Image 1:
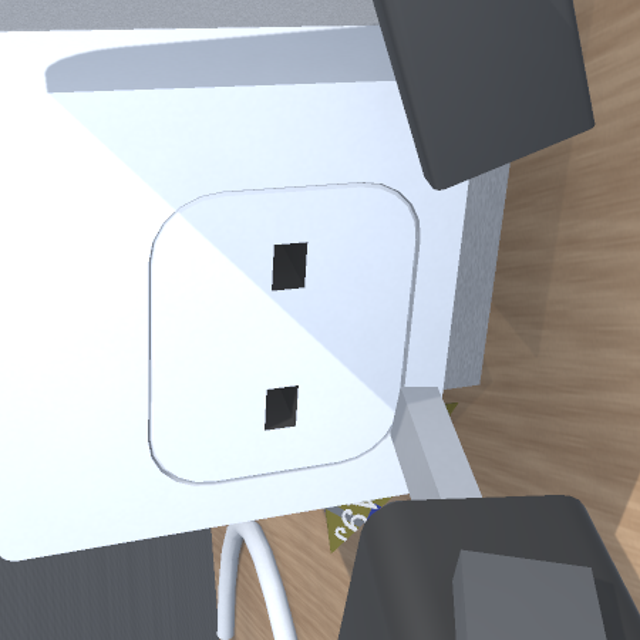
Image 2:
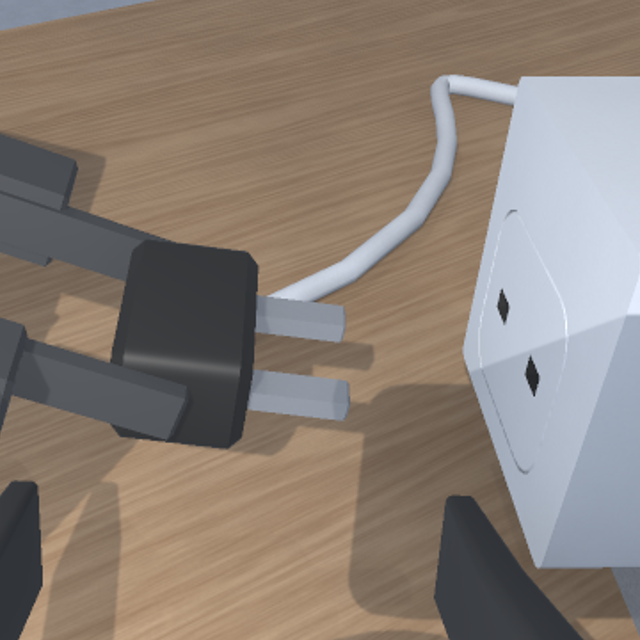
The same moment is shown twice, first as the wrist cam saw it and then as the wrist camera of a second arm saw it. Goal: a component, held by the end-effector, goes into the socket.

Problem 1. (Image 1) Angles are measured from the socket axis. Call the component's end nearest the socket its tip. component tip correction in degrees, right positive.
-7

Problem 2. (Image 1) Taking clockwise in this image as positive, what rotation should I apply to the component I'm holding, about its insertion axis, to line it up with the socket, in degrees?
-4°

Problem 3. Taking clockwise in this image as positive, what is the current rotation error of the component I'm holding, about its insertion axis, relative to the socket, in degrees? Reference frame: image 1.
+4°

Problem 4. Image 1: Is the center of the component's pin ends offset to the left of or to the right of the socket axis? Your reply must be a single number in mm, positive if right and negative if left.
4.0

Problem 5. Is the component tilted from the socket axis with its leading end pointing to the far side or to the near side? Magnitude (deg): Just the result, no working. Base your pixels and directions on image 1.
Near side, 1°

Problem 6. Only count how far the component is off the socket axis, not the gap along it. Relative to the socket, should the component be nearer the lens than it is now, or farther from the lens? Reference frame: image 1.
Nearer

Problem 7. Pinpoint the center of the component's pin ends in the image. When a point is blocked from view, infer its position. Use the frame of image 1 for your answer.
x=394, y=487

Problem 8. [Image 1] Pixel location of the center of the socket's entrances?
x=285, y=339

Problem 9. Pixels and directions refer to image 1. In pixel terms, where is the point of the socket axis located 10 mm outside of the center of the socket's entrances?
x=305, y=382

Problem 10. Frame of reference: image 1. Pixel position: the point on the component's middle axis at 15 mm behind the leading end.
x=429, y=600

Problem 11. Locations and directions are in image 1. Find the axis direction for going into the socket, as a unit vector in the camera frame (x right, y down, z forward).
[-0.32, -0.37, 0.87]

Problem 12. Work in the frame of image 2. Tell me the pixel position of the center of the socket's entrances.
x=517, y=339

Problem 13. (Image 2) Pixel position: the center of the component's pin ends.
x=345, y=361

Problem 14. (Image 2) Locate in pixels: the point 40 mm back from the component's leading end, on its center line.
x=130, y=335

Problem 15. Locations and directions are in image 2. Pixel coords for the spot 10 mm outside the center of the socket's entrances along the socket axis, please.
x=463, y=340

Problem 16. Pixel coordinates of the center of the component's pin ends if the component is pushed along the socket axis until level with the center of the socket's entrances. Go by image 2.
x=512, y=359

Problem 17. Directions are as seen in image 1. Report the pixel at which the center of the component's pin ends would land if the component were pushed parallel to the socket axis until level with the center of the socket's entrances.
x=316, y=333

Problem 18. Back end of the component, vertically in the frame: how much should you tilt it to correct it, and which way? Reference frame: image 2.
7°, down
